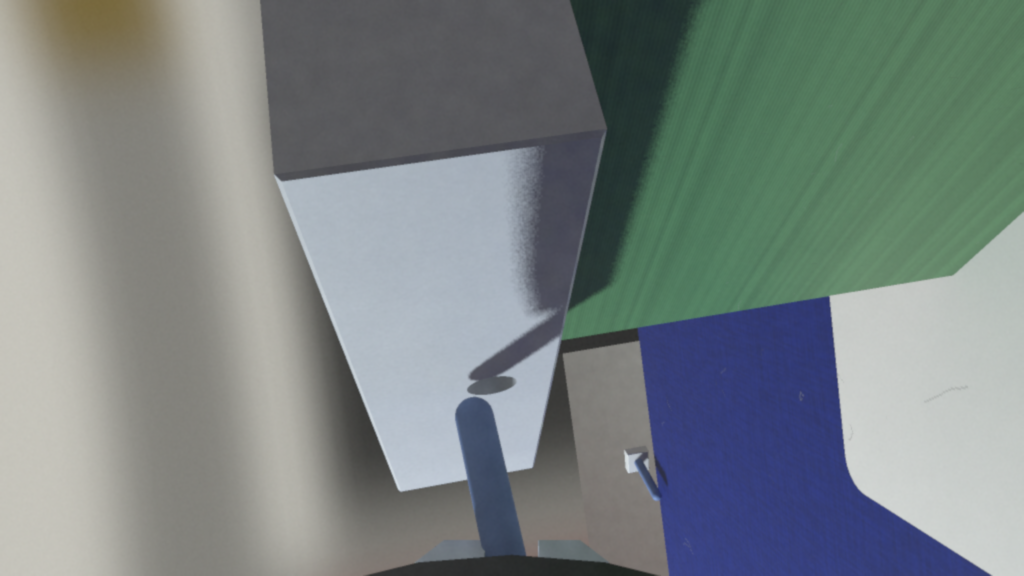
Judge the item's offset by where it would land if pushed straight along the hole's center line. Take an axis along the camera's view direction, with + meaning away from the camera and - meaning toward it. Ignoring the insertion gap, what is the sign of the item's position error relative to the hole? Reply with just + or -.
-
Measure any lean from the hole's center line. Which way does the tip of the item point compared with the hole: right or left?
Left
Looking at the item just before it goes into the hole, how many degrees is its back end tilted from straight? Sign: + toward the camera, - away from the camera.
+3°
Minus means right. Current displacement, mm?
3.3 mm
